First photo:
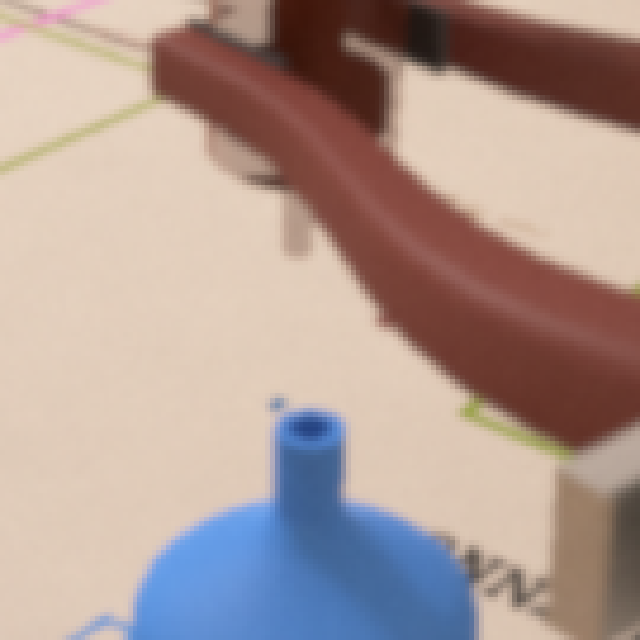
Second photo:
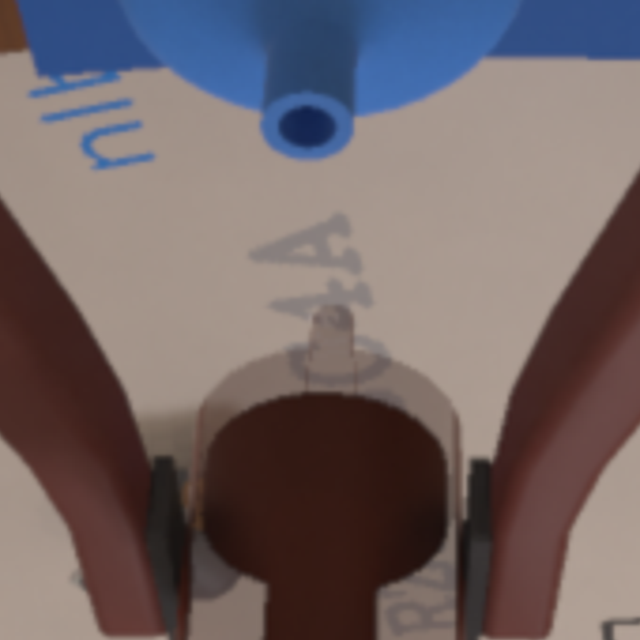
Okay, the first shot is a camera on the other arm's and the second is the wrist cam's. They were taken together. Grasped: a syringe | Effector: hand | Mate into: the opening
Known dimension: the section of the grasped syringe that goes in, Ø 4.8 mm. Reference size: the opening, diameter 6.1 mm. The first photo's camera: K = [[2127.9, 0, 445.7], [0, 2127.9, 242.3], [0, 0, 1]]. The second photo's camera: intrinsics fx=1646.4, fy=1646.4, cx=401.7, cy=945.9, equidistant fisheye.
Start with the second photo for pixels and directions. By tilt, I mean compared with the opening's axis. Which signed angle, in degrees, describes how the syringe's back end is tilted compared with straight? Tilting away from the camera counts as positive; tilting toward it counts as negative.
-2.5°

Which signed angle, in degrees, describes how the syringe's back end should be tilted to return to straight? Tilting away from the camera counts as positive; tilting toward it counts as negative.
+2.5°

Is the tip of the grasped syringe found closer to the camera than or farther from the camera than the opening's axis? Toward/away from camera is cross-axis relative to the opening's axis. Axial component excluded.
closer

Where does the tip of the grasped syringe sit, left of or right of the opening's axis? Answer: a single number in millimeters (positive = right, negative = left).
4

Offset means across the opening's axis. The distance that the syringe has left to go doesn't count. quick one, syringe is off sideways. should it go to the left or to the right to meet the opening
to the left
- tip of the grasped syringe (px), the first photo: [296, 251]
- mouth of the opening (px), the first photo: [310, 427]
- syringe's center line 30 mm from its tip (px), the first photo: [307, 35]
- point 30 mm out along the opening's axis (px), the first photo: [314, 229]
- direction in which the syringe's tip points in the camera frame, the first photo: [-0.08, 0.87, 0.49]
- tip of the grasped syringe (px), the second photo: [333, 318]
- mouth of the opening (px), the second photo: [307, 127]
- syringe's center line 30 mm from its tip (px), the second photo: [322, 576]
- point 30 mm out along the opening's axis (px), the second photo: [294, 337]
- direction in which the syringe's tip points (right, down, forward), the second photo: [0.01, -0.93, 0.38]
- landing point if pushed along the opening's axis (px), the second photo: [341, 121]
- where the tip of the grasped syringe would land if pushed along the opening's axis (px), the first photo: [293, 439]

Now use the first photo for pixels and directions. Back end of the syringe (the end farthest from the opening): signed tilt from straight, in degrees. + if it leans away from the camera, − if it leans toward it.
-2.0°

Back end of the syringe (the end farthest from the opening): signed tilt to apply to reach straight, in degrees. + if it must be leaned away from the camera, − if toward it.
2.0°
